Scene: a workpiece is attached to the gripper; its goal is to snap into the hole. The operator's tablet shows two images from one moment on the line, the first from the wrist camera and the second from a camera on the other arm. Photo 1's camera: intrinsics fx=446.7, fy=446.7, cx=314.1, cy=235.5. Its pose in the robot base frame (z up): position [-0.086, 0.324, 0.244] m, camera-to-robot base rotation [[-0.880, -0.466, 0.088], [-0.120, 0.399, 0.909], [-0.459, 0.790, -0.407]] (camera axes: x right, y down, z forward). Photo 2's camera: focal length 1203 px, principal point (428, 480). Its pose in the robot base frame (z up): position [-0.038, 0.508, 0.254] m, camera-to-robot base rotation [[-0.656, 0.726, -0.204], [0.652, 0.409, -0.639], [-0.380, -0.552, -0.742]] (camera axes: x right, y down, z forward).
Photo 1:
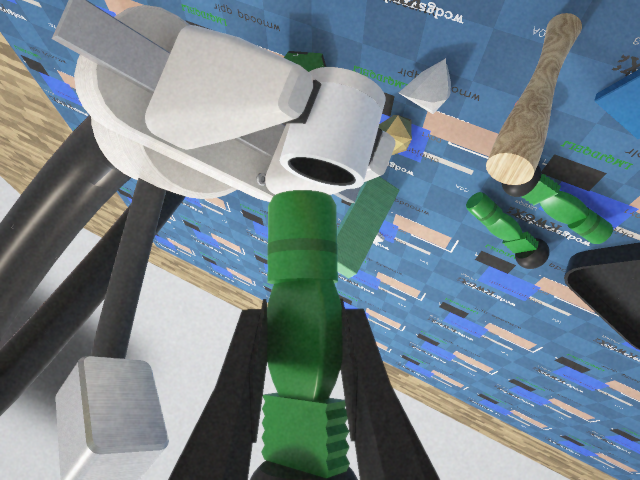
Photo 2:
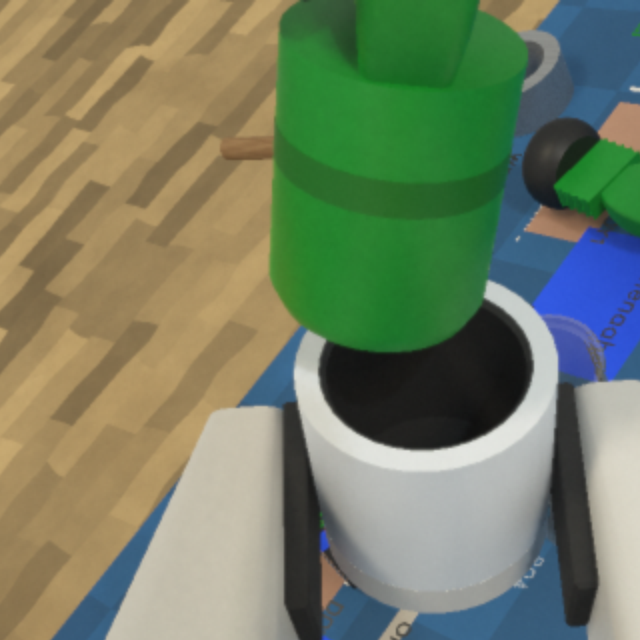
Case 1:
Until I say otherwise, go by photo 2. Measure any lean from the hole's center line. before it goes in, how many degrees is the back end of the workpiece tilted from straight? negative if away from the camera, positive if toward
-12°
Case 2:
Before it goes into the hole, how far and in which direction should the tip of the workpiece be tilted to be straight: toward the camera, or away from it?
12° away from the camera
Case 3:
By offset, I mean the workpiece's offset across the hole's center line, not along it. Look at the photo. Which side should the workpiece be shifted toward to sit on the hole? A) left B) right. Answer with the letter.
B
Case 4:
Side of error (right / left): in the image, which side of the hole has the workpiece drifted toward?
Left
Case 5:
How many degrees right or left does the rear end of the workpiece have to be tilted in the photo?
11° left.
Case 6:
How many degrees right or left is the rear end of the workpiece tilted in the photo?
11° right.
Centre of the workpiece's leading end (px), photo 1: (302, 199)
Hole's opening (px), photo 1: (321, 172)
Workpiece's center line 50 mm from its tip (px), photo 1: (303, 390)
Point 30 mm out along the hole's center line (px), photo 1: (292, 274)
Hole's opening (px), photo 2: (425, 364)
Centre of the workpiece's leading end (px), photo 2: (375, 295)
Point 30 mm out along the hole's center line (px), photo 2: (406, 95)
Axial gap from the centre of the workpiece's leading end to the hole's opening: 9.6 mm
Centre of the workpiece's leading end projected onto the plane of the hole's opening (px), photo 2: (384, 368)
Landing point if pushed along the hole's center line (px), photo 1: (311, 166)
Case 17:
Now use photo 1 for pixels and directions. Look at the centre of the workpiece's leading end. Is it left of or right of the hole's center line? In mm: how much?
Left, 3.1 mm
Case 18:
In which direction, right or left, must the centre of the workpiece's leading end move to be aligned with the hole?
Right
